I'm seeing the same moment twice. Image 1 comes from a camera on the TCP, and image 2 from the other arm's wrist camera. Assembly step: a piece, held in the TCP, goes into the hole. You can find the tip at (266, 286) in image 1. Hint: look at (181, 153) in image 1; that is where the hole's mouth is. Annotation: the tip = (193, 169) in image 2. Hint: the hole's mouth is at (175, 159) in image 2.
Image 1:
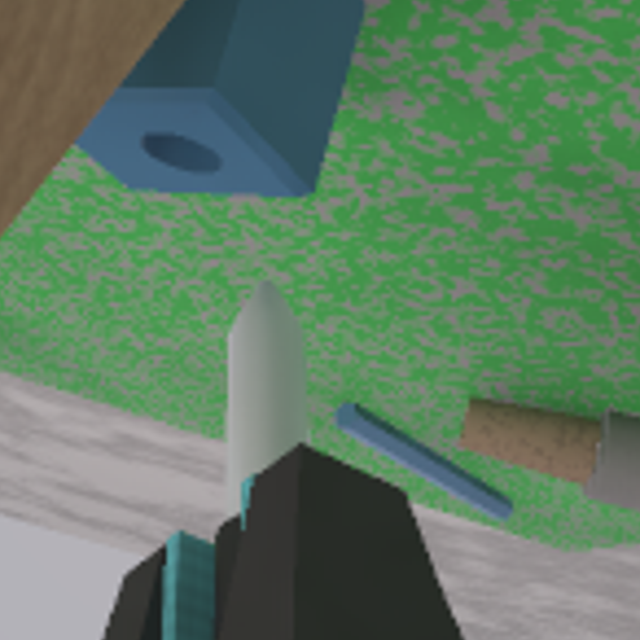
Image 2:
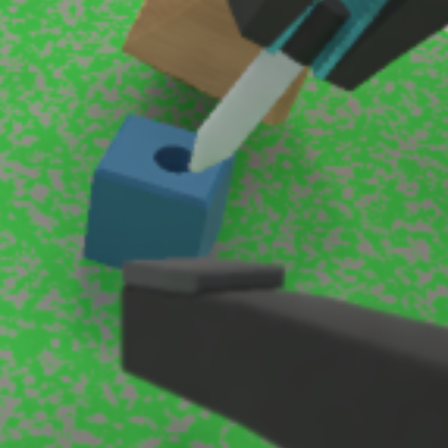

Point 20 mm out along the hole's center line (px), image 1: (126, 330)
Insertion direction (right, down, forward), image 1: [0.26, -0.93, 0.25]
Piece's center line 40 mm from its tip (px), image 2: (316, 16)
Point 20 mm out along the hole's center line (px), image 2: (187, 81)
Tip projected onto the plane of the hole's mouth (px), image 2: (187, 205)
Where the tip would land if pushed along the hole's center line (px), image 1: (288, 209)
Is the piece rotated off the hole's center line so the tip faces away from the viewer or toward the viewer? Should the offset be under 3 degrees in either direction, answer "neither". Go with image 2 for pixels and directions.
Toward
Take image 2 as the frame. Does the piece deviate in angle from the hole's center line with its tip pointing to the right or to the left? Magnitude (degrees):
Left, 27 degrees
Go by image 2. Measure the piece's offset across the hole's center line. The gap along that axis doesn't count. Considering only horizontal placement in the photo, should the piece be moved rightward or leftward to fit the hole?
It should be moved leftward.
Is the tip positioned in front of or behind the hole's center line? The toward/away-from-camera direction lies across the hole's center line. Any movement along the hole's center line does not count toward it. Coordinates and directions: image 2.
In front
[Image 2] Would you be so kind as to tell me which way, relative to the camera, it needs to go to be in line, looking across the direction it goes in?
Away from the camera
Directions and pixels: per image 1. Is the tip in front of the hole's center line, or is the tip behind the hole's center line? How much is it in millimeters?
Behind, 6.6 mm
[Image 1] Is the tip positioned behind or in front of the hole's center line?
Behind
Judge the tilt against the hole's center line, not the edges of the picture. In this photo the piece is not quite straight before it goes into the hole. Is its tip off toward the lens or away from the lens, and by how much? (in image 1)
Away from the lens, 27°
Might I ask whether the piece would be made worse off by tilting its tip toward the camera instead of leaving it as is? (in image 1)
No
